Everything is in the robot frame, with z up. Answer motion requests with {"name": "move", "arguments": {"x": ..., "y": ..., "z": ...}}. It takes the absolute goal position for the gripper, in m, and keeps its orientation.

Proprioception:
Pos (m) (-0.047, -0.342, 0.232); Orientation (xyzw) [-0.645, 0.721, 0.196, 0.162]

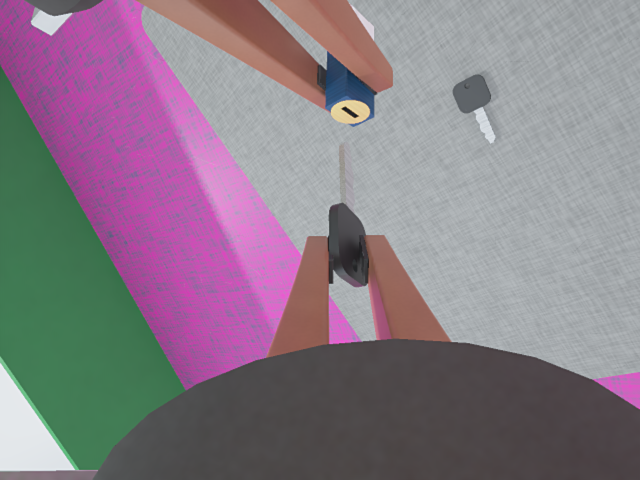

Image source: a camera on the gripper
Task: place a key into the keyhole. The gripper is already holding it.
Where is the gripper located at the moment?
(-0.047, -0.342, 0.232)
